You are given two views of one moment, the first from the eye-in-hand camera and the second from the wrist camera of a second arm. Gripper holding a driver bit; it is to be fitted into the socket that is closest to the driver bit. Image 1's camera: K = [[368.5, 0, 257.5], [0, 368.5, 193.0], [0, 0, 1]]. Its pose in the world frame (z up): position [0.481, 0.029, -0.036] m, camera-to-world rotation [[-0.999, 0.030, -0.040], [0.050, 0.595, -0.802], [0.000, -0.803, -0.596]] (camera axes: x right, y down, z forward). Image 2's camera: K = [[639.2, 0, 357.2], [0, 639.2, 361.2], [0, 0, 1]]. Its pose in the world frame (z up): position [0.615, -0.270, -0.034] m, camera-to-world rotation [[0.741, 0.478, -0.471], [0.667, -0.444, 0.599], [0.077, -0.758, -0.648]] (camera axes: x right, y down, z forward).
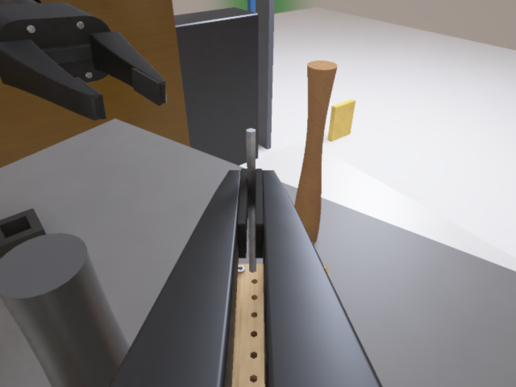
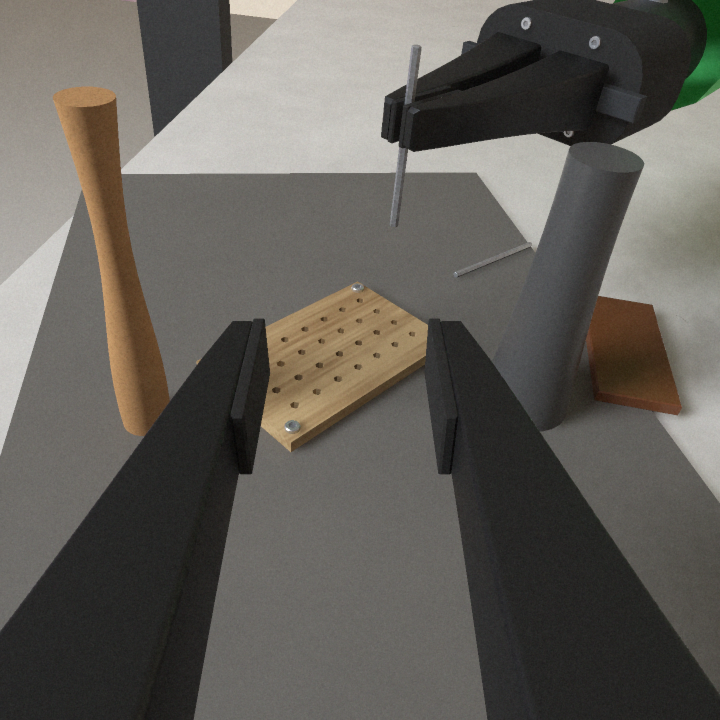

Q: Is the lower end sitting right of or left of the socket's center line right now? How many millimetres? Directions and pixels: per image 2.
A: 0.0 mm
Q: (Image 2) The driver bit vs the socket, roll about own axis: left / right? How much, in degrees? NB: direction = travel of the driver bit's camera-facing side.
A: Unclear from this view: probably between 17° left and 20° right. A closer look or another angle would help.
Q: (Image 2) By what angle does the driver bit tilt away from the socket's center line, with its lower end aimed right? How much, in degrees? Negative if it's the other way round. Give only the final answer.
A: 0
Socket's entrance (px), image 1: [253, 355]
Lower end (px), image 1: [252, 270]
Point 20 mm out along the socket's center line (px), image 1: [253, 334]
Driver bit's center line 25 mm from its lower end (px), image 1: [252, 227]
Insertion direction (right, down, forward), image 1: [0.00, 0.80, 0.60]
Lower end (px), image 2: [393, 225]
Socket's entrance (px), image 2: [377, 355]
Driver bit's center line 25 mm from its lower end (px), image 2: [401, 166]
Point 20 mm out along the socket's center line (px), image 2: [381, 321]
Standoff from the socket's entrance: 68.7 mm
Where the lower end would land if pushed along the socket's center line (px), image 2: [377, 355]
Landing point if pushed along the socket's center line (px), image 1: [253, 355]
